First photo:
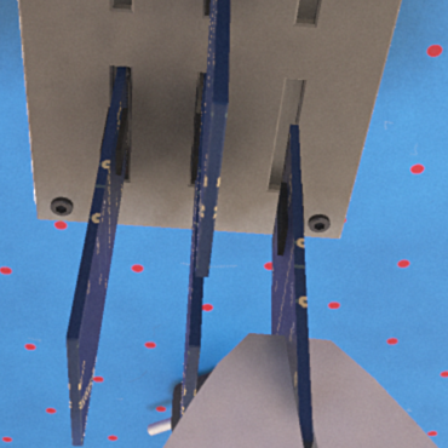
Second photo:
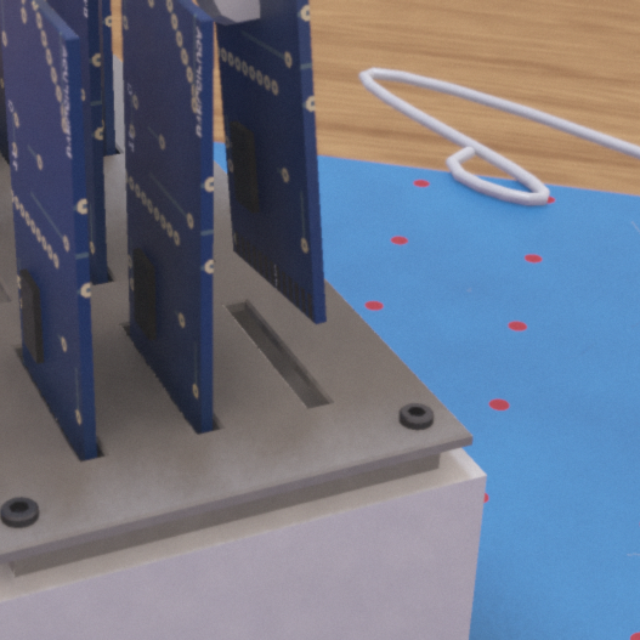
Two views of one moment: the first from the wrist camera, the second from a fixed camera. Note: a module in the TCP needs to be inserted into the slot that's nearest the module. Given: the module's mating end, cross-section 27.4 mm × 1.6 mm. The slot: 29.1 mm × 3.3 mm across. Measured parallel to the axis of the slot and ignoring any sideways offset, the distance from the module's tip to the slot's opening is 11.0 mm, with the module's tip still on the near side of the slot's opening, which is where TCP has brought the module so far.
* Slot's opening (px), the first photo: [285, 139]
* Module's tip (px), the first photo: [284, 184]
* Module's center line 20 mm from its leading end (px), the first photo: [286, 263]
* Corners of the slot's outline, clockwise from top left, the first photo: [286, 80], [304, 81], [283, 191], [267, 190]
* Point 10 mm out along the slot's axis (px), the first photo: [287, 176]
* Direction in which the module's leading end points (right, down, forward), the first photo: [0.03, -0.53, 0.85]
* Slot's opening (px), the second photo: [275, 350]
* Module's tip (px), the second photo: [277, 285]
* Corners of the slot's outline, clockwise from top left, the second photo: [224, 303], [245, 299], [330, 401], [308, 406]
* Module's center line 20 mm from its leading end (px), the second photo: [268, 146]
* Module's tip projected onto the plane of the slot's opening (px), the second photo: [275, 354]
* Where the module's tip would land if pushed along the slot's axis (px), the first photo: [282, 143]
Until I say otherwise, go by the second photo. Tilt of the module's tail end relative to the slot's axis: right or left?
Left
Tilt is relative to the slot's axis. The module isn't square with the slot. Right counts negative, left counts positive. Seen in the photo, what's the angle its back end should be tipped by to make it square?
-5°
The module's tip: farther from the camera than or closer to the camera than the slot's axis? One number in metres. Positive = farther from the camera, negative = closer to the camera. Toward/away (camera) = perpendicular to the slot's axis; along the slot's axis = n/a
-0.0012
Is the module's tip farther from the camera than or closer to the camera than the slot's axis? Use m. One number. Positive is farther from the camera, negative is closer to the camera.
-0.0012
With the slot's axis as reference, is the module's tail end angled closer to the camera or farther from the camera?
Farther
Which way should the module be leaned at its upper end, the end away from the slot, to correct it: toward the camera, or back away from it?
Toward the camera
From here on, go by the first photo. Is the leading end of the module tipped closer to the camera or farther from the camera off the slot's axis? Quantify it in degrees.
7° farther
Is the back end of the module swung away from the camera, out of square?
No
